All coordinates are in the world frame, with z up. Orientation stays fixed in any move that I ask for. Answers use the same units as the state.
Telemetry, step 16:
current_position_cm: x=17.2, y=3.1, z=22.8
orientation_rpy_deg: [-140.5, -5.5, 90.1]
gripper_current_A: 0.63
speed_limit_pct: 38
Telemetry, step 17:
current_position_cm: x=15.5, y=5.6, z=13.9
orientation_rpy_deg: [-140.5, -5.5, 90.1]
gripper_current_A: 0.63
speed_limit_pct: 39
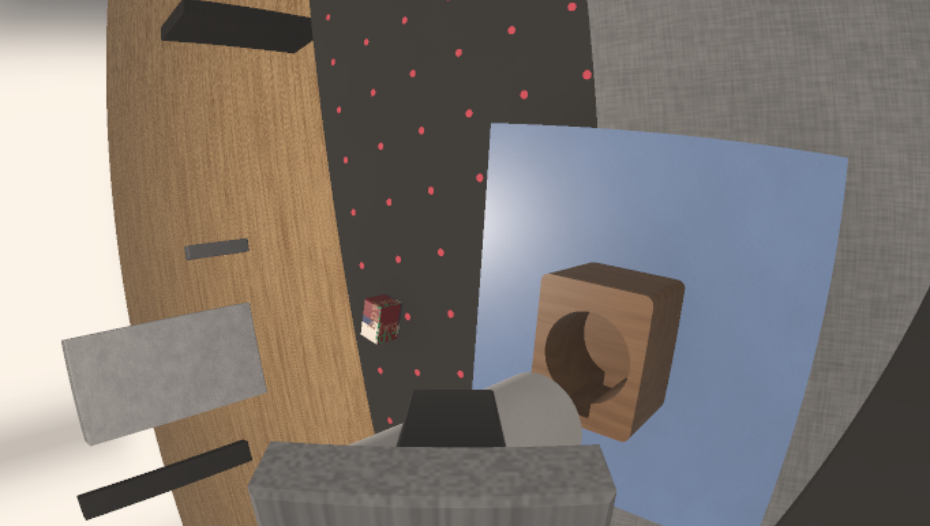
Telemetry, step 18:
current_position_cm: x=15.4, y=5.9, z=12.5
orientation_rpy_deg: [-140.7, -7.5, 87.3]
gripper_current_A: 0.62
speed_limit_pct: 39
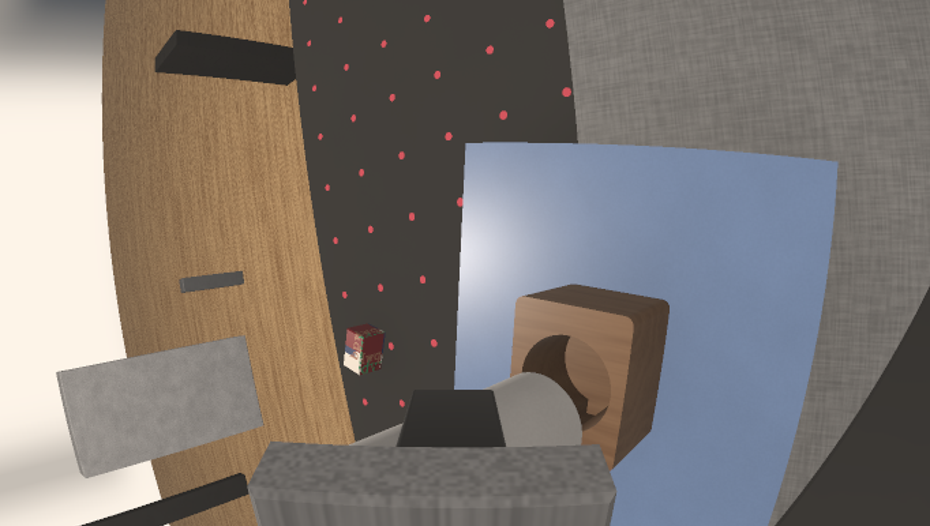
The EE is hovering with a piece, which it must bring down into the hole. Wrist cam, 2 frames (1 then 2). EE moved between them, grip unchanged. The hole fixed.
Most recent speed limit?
39%
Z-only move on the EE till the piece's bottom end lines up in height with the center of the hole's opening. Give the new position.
x=15.4, y=5.9, z=11.3
